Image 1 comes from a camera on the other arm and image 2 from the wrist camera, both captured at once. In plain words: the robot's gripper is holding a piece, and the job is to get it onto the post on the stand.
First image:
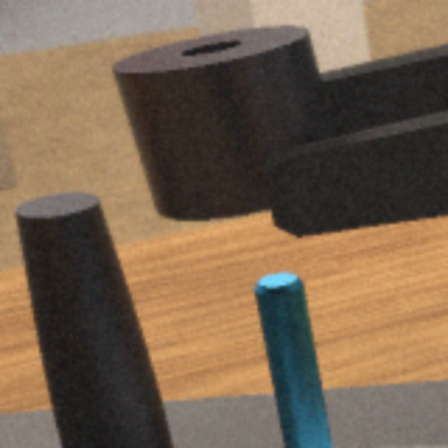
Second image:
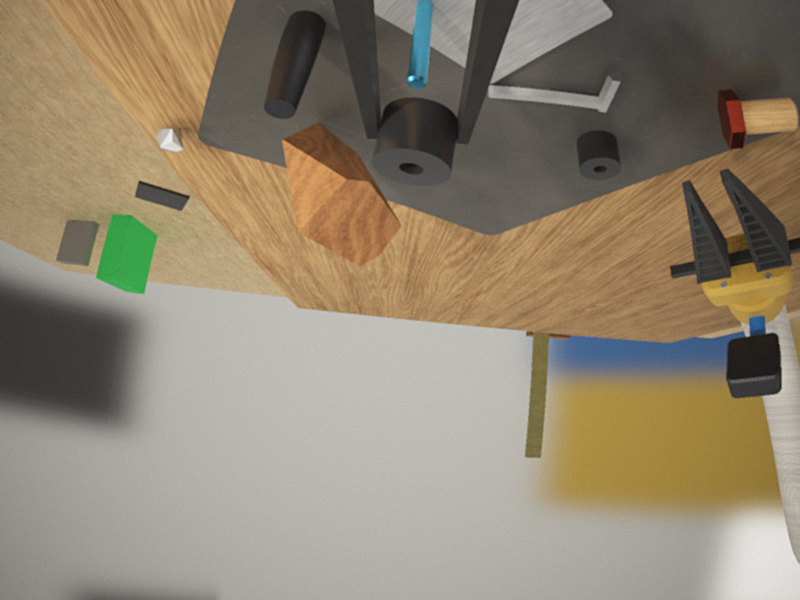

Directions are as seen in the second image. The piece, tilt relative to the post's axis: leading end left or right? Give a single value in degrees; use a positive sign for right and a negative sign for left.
4.3
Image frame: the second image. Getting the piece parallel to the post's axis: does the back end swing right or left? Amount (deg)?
Right, 4.3 degrees
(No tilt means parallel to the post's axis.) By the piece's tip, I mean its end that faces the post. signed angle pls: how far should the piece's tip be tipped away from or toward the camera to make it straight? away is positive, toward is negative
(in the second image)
+3.8°
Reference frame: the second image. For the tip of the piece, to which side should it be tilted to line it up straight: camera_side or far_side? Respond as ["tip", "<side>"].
["tip", "far_side"]
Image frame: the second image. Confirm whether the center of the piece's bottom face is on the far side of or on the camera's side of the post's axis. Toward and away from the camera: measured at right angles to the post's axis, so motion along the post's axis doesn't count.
Far side
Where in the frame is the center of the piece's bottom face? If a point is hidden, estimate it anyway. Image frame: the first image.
x=251, y=191
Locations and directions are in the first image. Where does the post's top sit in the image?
x=278, y=279
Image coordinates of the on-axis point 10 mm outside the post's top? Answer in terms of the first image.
x=266, y=220
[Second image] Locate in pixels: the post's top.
x=416, y=84
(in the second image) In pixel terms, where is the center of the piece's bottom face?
x=420, y=119
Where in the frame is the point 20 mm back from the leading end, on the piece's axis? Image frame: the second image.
x=412, y=164
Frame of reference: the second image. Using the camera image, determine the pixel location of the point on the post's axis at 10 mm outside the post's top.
x=414, y=103
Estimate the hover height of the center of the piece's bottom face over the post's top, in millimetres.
16 mm
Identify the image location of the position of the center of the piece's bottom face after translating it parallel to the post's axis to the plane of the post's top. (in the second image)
x=423, y=88
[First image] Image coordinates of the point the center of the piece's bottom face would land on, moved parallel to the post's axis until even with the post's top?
x=269, y=288
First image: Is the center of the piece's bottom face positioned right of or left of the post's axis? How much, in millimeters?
Left, 1 mm
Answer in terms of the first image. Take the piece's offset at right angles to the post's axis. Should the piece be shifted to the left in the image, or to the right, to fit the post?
It should be shifted to the right.
